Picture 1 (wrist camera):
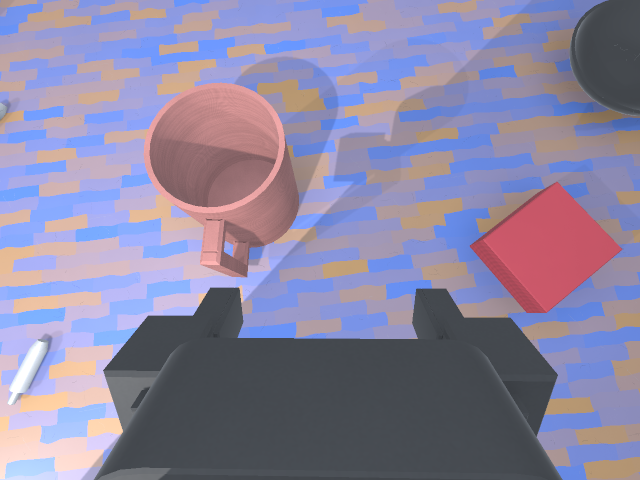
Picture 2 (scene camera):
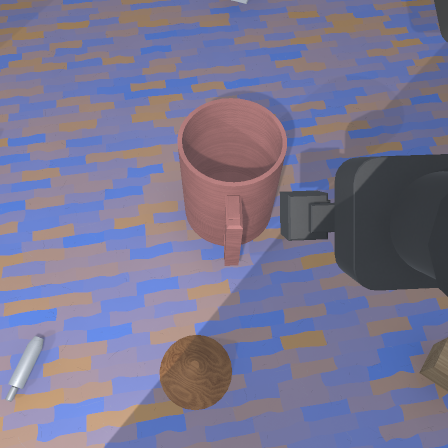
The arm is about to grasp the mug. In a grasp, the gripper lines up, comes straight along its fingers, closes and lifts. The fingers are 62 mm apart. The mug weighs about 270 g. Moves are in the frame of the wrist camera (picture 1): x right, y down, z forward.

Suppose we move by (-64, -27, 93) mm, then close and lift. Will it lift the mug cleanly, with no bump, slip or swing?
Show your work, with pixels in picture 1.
Open fingertips: (175, 235) and (272, 235)
Their height above the table: 79 mm
Way in: clear.
The fingers overlap it by 20 mm from their tips.
Width at the pads: 11 mm
Once gripped, the pads press on it head-on.
Weight: about 270 g
Center of mass: (238, 190)
The pads can hold that.
Answer: Yes.

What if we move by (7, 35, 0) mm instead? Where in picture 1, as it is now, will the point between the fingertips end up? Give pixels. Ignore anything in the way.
(347, 401)

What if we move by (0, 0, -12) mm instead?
(328, 312)

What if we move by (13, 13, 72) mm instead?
(347, 303)

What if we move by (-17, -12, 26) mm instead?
(286, 266)
